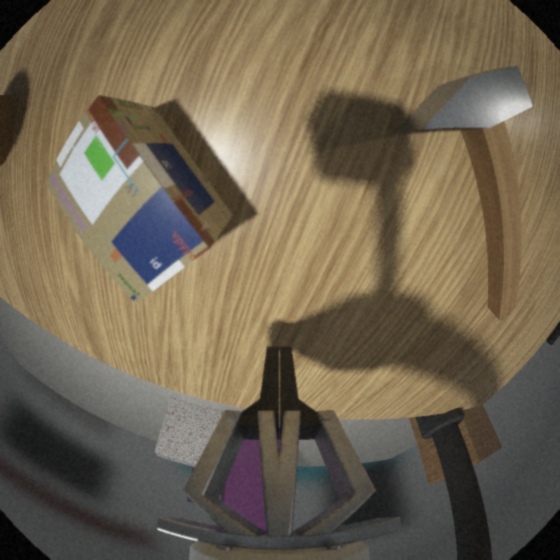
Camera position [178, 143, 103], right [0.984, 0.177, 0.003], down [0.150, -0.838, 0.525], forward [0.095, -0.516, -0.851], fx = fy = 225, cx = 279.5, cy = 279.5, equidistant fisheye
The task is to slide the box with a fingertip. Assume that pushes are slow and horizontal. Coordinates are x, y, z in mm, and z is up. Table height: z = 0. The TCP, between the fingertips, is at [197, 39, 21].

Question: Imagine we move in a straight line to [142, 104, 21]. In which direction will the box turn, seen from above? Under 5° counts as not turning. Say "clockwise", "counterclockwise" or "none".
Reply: none

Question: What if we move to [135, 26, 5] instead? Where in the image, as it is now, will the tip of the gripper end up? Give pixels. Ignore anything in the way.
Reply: [186, 338]

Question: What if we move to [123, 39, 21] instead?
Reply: [158, 337]

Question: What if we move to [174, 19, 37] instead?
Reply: [235, 394]

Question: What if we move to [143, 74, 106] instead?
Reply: [104, 479]

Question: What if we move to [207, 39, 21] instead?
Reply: [296, 360]
